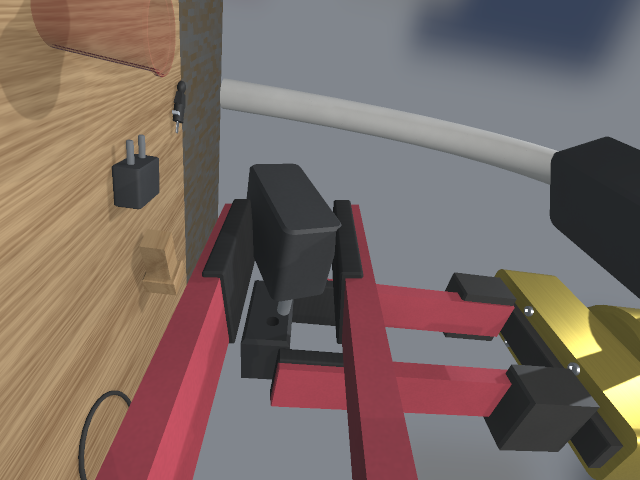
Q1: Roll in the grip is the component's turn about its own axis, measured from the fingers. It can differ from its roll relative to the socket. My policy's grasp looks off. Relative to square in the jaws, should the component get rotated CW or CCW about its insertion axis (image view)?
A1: CW

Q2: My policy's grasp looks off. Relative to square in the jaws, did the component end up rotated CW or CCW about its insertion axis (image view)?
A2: CCW

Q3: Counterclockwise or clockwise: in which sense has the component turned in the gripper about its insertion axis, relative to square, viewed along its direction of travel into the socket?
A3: Counterclockwise

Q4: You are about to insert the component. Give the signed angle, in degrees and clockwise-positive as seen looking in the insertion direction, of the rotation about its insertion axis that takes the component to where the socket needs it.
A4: +24°

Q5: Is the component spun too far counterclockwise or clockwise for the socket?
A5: Counterclockwise

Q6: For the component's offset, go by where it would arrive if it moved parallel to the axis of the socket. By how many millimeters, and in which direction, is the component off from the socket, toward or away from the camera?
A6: 4.9 mm toward the camera

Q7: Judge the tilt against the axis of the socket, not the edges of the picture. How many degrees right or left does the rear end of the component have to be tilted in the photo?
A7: 6° left.

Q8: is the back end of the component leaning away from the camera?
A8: no

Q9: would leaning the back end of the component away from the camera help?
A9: yes
